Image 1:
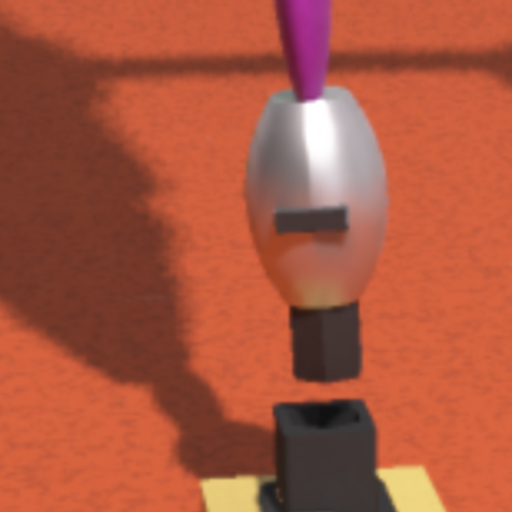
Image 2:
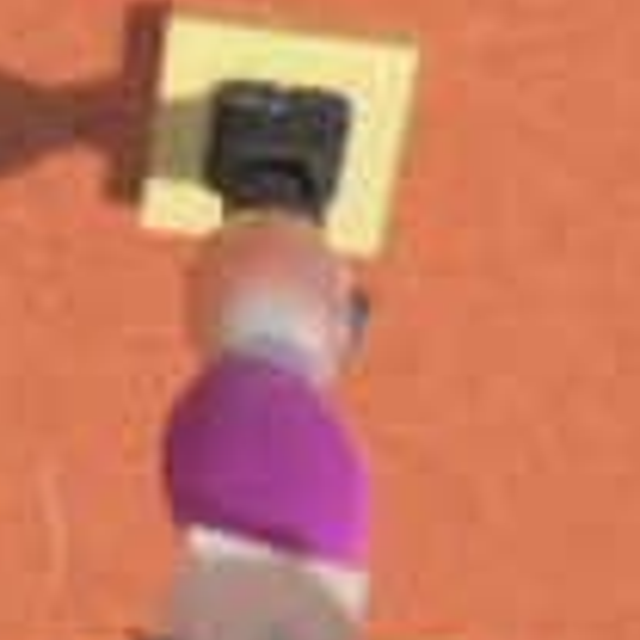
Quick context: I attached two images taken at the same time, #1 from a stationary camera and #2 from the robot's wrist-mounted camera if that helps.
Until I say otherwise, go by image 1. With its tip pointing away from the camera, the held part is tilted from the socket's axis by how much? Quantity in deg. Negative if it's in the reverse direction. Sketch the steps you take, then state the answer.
Tip at (328,373)
30 mm back along its center line: (309,89)
If it were straight, that would be at (320,89)
The difference has a component of 1.1 px farther from the camera
At about 2.01 px/mm, that's 1.1 / 2.01 = 0.5 mm
Its rear end leans asin(0.5 / 30) = 1° that way, so its tip points closer to the camera
Answer: -1
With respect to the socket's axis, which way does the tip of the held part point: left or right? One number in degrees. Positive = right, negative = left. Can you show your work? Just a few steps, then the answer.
Tip at (328,373)
30 mm back along its center line: (309,89)
If it were straight, that would be at (320,89)
The difference has a component of 11.7 px left
At about 9.94 px/mm, that's 11.7 / 9.94 = 1.2 mm
Its rear end leans asin(1.2 / 30) = 2° that way, so its tip points right
Answer: 2
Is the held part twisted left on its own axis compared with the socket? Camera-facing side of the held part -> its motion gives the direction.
Yes
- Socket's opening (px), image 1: (324,416)
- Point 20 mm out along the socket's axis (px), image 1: (319,230)
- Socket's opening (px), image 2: (278,189)
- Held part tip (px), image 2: (268,201)
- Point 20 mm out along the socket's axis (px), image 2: (283,290)
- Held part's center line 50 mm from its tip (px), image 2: (262,521)
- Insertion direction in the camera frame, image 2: [0.02, -0.52, 0.86]
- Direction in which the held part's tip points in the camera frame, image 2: [0.05, -0.54, 0.84]
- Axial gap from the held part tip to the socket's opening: 4.3 mm
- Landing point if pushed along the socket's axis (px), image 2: (268,181)
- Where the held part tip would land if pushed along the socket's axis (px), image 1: (329,412)
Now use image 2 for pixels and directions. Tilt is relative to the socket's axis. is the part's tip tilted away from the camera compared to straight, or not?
no
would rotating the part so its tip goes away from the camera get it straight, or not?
yes
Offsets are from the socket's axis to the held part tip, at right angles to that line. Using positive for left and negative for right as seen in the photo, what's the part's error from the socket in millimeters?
+1.1 mm
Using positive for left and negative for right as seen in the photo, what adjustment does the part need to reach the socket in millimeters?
-1.1 mm
